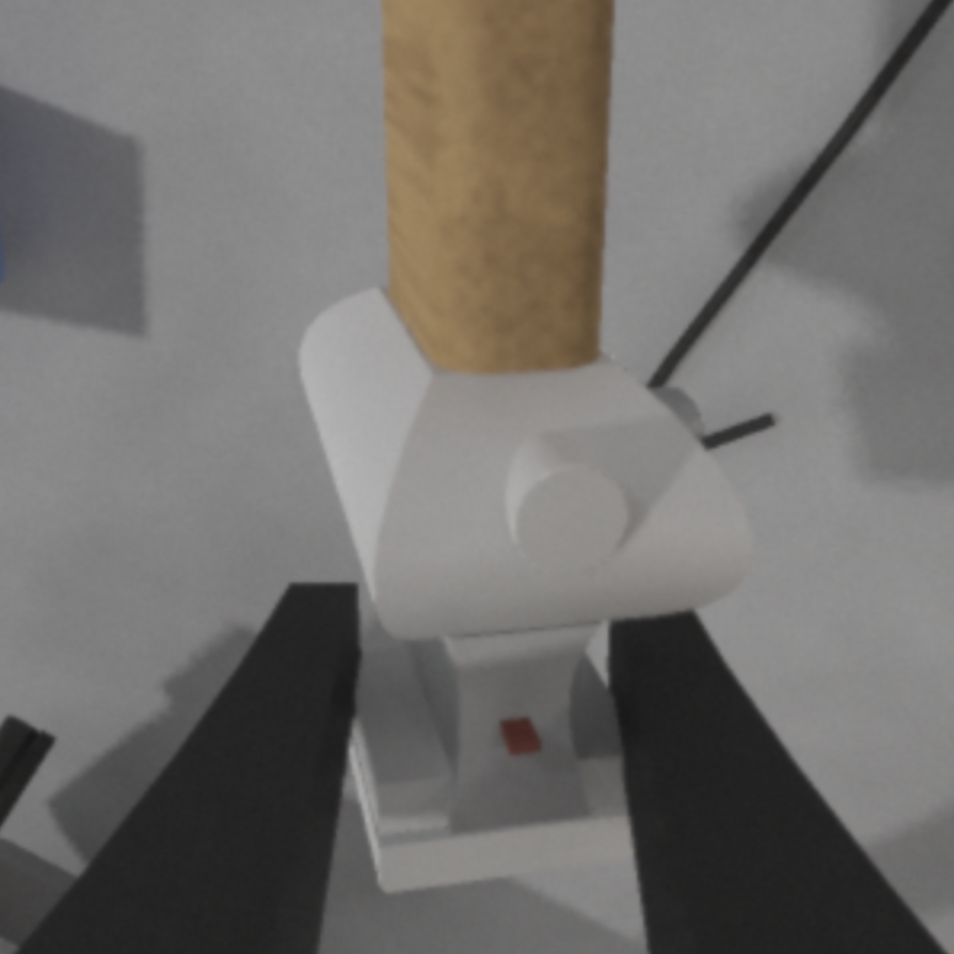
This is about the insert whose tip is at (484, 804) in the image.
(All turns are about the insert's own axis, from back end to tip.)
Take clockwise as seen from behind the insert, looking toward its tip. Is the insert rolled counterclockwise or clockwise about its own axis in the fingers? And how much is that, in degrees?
12° counterclockwise

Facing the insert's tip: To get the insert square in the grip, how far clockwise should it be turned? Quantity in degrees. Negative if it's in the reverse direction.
-12

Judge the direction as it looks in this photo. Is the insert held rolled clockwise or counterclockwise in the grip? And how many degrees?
12° counterclockwise

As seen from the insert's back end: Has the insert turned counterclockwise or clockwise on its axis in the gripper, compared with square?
counterclockwise
